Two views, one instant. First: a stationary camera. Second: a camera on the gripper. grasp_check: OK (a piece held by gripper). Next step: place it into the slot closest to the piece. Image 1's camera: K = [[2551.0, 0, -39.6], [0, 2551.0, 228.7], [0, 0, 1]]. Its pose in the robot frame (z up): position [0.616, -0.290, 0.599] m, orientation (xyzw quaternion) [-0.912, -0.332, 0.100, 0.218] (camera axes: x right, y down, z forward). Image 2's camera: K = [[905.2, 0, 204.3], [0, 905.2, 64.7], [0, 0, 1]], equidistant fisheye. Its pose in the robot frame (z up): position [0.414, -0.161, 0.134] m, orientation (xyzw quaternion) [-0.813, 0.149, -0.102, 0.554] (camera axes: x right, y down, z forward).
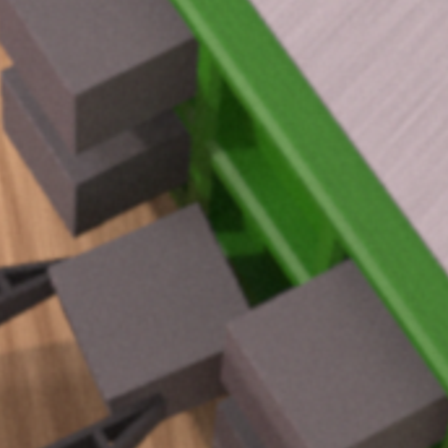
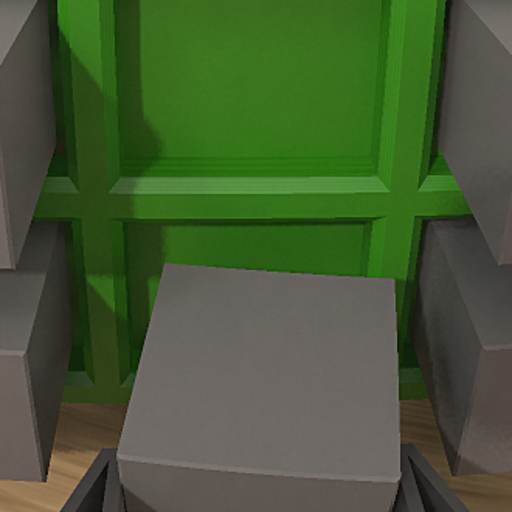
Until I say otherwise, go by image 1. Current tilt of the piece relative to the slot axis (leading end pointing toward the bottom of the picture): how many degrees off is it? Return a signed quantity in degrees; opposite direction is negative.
4
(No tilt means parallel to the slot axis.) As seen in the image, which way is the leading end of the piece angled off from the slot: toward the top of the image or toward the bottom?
bottom
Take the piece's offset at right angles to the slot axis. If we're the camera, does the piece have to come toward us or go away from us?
away from us
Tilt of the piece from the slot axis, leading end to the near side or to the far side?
near side
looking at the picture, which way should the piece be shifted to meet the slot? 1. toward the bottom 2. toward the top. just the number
2
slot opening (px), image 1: (248, 262)
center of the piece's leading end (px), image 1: (234, 289)
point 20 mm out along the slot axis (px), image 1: (179, 298)
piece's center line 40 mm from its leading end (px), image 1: (85, 354)
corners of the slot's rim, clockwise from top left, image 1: (206, 162), (301, 300), (290, 361), (200, 227)
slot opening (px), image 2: (246, 308)
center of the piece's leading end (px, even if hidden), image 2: (275, 330)
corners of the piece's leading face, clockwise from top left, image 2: (168, 263), (391, 278), (372, 387), (173, 372)
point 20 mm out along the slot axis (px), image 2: (251, 381)
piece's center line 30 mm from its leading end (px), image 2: (260, 469)
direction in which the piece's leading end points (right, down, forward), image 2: [0.13, -0.49, 0.86]
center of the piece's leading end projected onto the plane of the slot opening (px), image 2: (273, 306)
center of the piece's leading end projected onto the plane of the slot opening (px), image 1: (259, 276)
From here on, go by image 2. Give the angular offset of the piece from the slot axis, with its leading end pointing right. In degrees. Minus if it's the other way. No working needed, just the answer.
8
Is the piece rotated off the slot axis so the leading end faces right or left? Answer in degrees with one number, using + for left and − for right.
-8
